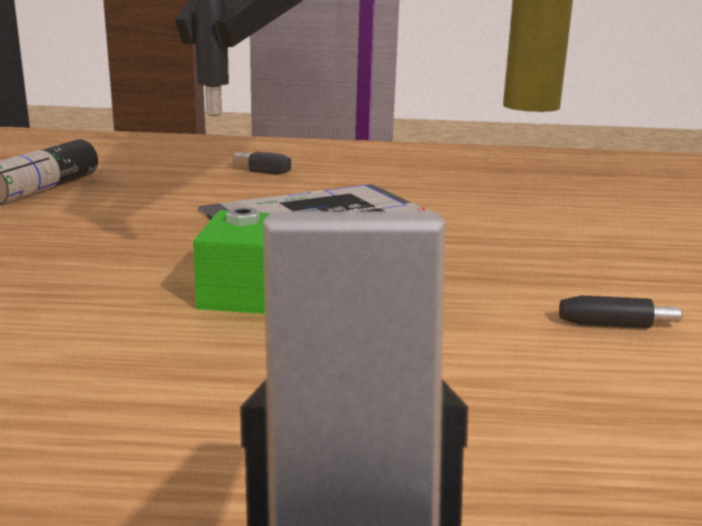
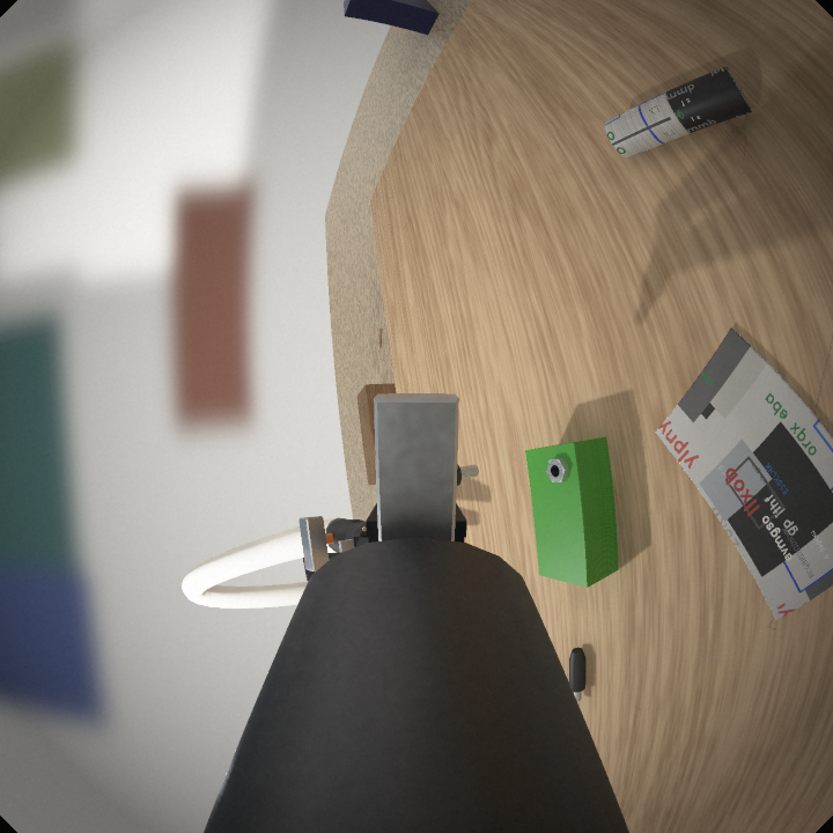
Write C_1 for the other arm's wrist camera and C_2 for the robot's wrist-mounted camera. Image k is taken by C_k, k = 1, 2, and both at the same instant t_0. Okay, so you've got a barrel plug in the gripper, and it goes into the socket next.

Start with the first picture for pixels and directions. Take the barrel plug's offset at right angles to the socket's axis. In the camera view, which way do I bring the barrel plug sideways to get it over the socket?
To the right
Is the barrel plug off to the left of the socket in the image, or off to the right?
It's off to the left.
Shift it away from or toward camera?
Away
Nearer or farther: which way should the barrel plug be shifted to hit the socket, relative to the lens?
Farther
